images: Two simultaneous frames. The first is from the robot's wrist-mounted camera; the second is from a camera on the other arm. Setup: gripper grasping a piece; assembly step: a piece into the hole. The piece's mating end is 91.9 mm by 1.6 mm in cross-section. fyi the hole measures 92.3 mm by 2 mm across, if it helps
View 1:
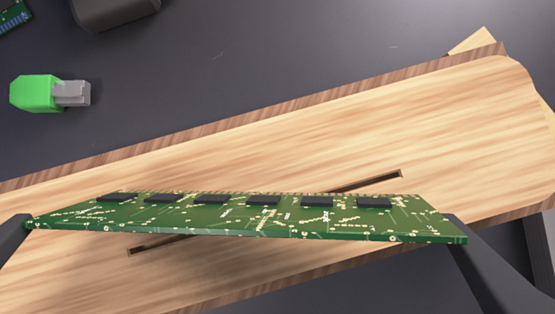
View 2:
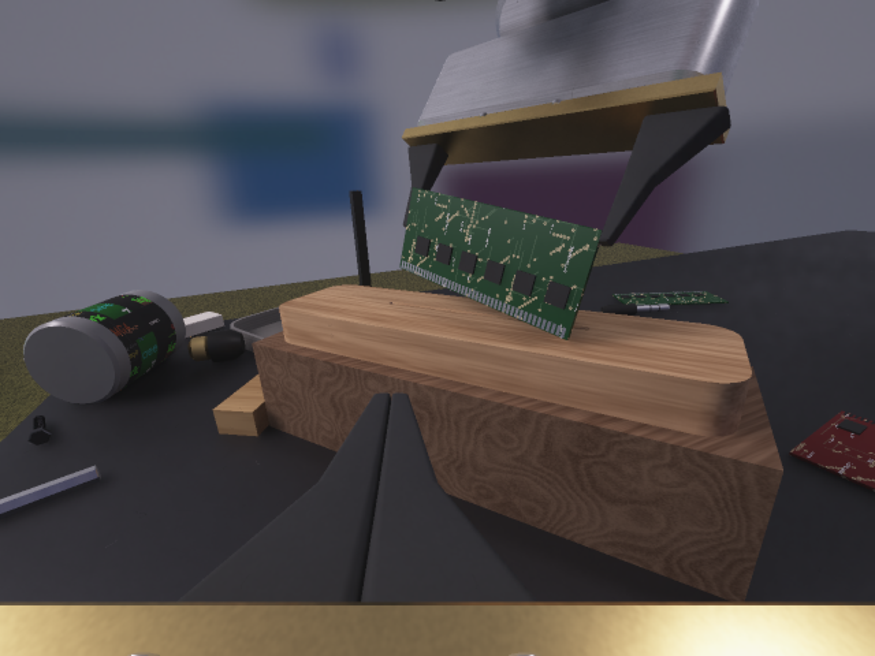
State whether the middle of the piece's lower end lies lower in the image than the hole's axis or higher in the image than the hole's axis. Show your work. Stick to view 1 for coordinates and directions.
Leading end at [259, 194], hole at [265, 212]
Gap along the axis ≈ 9.0 mm
Pushed straight in, it lands at [260, 193]
Its miss has a component of 19.1 px toward the top of the picture
Scale that way ≈ 3.06 px/mm
Offset = 19.1 / 3.06 = 6.2 mm
So: Higher
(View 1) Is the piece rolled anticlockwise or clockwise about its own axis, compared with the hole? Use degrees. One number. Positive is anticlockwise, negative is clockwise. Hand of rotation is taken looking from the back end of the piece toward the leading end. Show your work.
Across its leading end, its midline runs from [126, 191] to [409, 196]
Matched to the hole, that would run from [133, 228] to [404, 154]
So it's rolled about 16° clockwise
So: -16
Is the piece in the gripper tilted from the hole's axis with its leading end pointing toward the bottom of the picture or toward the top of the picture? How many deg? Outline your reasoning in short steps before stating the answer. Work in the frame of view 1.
Leading end at [259, 194]
30 mm back along its center line: [232, 221]
If it were straight, that would be at [253, 197]
The difference has a component of 24.7 px toward the bottom of the picture
At about 4.57 px/mm, that's 24.7 / 4.57 = 5.4 mm
Its back end leans asin(5.4 / 30) = 10° that way, so its leading end points toward the top of the picture
So: Up, 10°
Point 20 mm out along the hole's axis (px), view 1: [263, 218]
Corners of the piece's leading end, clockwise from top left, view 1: [126, 189], [409, 194], [409, 199], [126, 194]
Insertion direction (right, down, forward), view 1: [0.00, 0.08, 1.00]
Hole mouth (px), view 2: [476, 313]
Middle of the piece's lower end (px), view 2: [469, 297]
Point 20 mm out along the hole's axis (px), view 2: [476, 268]
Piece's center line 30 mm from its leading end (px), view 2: [486, 224]
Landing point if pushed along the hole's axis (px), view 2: [470, 318]
